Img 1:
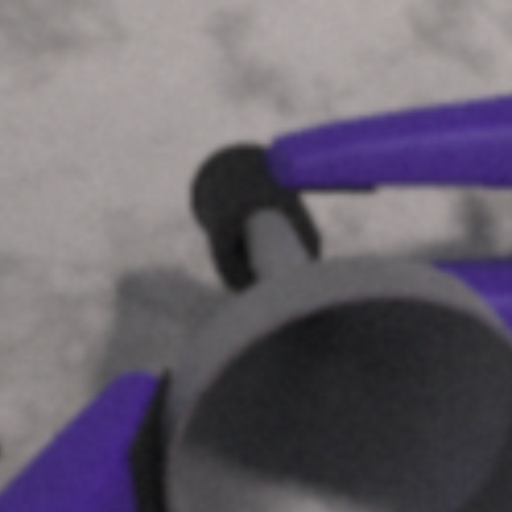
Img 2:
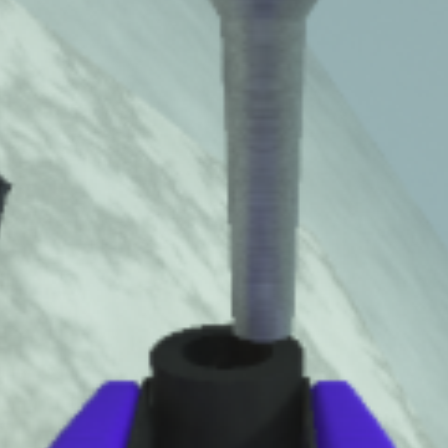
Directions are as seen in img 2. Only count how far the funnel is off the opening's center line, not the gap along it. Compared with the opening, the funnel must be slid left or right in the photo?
Left
